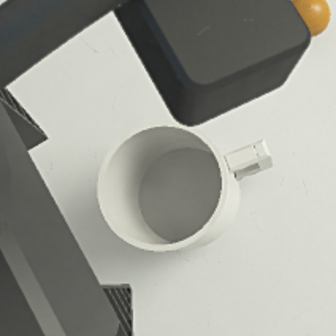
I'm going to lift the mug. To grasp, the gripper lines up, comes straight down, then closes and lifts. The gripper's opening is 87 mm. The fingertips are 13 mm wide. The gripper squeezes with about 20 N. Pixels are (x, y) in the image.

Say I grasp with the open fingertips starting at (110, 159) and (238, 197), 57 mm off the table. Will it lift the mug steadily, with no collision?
Yes
